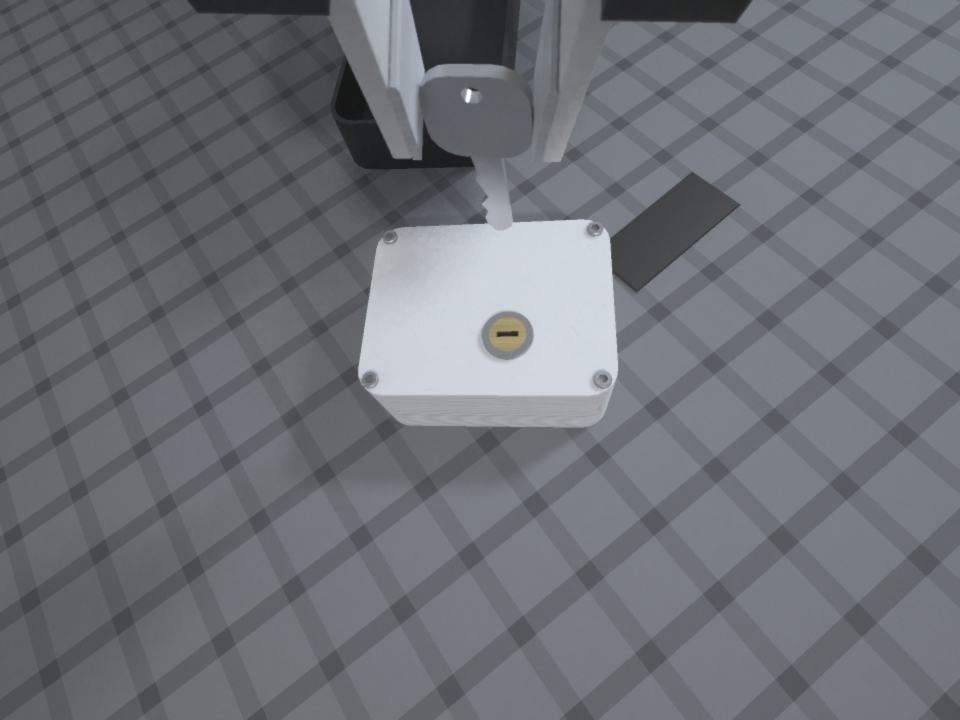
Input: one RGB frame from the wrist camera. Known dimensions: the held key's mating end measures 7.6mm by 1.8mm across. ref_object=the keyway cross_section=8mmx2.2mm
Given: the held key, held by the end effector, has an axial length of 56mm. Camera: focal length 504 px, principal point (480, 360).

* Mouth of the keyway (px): (507, 334)
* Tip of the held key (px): (500, 227)
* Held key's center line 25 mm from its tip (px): (489, 174)
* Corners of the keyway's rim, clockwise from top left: (496, 331), (518, 331), (518, 336), (496, 336)
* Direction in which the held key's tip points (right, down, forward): [0.14, 0.27, 0.95]
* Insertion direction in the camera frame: [0.13, 0.39, 0.91]
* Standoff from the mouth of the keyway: 46.2 mm
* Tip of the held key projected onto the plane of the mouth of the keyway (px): (511, 305)

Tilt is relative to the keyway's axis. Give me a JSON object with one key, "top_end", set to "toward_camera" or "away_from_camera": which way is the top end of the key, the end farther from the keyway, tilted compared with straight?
{"top_end": "toward_camera"}

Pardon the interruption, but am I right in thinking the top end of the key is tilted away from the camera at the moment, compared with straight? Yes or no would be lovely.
No

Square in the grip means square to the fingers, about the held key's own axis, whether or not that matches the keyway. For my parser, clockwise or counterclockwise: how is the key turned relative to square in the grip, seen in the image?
clockwise

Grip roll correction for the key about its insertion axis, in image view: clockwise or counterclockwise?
counterclockwise

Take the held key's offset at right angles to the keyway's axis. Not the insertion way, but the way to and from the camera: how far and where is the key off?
11.5 mm too far from the camera

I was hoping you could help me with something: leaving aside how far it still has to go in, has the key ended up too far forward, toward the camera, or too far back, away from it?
back

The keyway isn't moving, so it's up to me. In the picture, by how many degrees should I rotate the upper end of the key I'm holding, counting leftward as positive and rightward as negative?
-2°

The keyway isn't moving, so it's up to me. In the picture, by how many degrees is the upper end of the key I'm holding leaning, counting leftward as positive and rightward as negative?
2°

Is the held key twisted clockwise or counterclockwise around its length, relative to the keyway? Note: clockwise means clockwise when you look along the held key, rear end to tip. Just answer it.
Clockwise

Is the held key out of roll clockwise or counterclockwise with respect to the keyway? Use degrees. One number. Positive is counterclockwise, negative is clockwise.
-8
